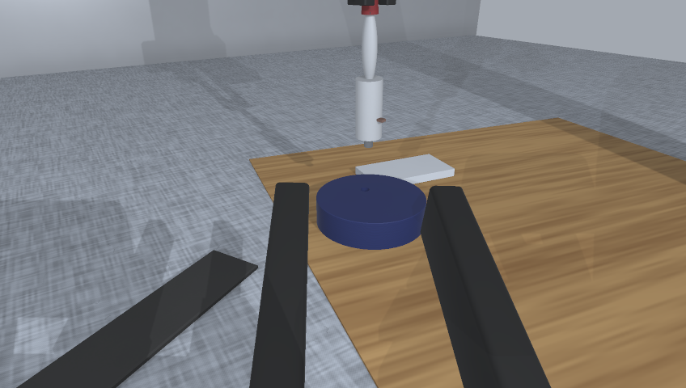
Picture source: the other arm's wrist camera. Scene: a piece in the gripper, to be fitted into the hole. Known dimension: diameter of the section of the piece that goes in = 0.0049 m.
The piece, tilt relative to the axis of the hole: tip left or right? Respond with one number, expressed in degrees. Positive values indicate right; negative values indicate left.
+1.2
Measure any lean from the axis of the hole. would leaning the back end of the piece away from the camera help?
yes
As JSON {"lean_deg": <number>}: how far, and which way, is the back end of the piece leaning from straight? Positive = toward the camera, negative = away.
{"lean_deg": 2.0}
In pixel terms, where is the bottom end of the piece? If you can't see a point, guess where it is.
(368, 146)
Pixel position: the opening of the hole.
(364, 189)
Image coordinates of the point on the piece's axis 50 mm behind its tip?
(369, 52)
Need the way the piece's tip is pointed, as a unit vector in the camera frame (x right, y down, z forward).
[0.03, 0.88, 0.47]
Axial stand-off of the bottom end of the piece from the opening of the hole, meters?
0.0264 m
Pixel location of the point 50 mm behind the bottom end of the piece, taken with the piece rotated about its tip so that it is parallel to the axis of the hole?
(371, 52)
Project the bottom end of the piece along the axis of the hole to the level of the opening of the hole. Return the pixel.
(366, 189)
